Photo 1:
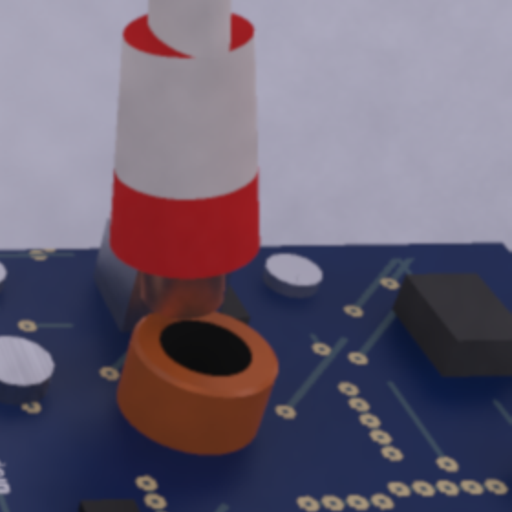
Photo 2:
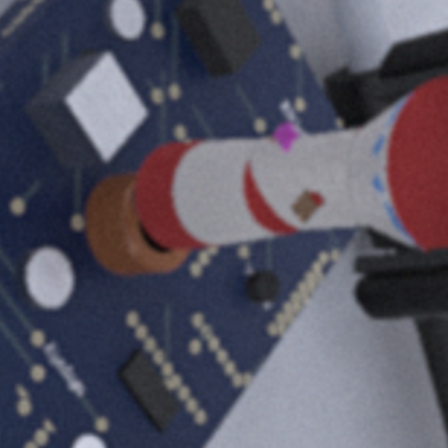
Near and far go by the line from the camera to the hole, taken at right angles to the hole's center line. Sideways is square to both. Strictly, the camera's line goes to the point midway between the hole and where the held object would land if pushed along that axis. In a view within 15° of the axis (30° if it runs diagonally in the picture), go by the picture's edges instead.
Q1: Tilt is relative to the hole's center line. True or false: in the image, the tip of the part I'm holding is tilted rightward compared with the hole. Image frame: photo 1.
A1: True

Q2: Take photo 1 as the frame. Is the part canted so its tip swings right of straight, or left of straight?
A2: Right

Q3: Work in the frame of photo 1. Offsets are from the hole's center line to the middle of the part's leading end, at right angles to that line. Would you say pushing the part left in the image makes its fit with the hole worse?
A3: Yes

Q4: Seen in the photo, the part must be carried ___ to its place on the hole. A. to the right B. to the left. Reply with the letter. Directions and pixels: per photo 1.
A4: A

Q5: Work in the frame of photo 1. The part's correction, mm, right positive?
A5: 3.1 mm

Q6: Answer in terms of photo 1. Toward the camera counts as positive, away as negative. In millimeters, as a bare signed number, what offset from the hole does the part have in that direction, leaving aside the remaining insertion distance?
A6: -3.0

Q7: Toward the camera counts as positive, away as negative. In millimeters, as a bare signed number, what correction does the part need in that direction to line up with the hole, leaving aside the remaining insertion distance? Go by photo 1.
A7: 3.0
